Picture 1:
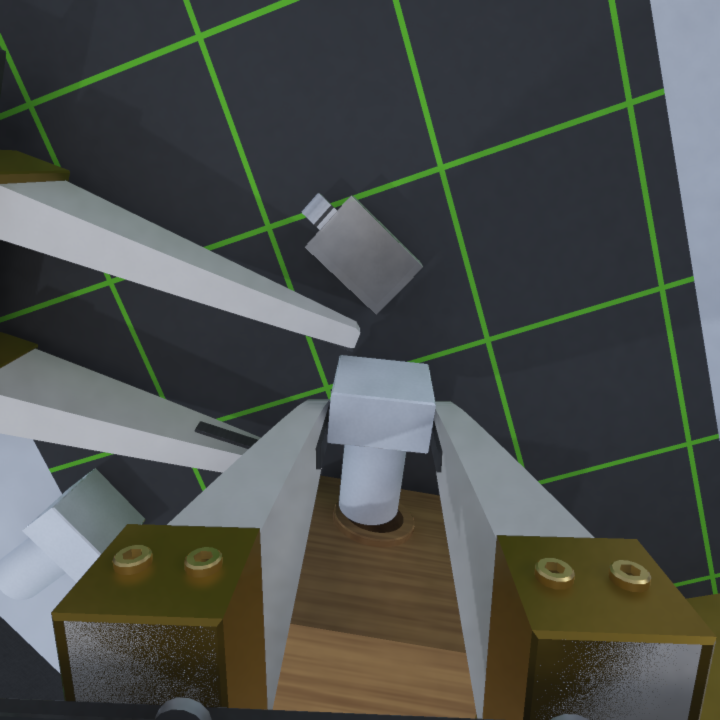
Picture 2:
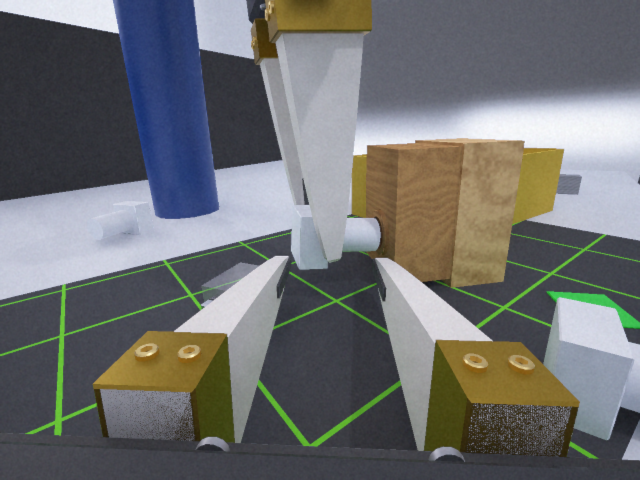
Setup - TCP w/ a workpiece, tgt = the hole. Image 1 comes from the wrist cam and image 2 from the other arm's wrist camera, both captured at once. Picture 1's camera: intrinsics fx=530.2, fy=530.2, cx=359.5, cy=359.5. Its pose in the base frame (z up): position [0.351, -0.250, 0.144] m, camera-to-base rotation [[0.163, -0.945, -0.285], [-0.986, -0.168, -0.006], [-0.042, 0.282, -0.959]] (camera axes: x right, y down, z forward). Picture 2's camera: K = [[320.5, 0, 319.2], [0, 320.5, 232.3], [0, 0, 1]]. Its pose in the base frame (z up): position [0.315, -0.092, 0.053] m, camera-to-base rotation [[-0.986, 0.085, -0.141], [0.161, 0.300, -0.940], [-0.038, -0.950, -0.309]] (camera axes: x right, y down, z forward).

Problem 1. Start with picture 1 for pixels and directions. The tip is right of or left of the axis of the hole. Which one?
Left
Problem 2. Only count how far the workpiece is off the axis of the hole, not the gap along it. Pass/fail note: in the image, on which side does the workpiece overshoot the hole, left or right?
Left
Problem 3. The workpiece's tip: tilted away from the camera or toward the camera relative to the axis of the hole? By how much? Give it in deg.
6.0 deg away
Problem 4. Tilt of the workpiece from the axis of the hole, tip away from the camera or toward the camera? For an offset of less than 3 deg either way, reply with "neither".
Away
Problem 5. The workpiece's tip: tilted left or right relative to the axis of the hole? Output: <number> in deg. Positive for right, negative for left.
+3.3
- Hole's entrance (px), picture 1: [374, 514]
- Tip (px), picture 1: [368, 505]
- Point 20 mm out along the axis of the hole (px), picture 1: [385, 459]
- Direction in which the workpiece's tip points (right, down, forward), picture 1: [-0.09, 0.92, 0.38]
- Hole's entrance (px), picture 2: [376, 232]
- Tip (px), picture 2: [373, 234]
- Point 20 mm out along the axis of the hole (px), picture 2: [343, 235]
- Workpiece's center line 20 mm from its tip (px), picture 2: [340, 235]
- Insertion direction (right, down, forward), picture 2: [0.99, -0.09, 0.14]
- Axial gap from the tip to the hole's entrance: 2.9 mm
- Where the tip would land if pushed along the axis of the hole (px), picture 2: [378, 234]
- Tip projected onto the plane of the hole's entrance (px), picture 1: [366, 513]
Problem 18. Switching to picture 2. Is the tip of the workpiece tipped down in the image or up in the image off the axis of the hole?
Down
